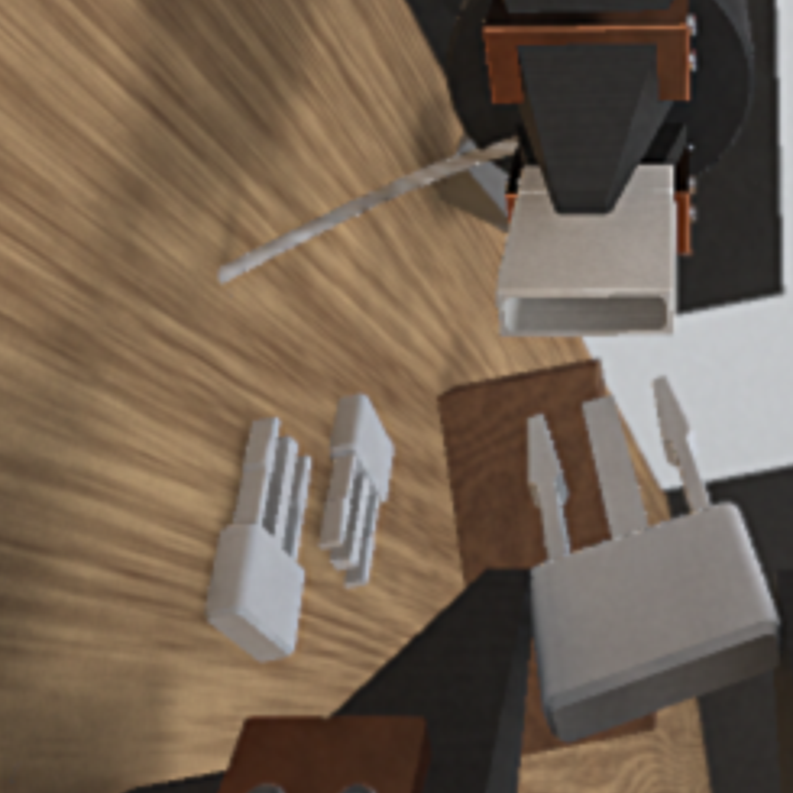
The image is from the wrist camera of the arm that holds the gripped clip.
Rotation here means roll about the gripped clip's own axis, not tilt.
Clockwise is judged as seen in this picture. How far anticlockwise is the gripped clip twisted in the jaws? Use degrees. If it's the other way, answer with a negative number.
11

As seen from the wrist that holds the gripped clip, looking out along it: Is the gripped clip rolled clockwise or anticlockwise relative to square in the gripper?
Anticlockwise

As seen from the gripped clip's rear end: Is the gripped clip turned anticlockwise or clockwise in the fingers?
Anticlockwise

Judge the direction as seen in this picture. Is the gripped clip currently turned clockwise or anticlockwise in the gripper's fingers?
Anticlockwise
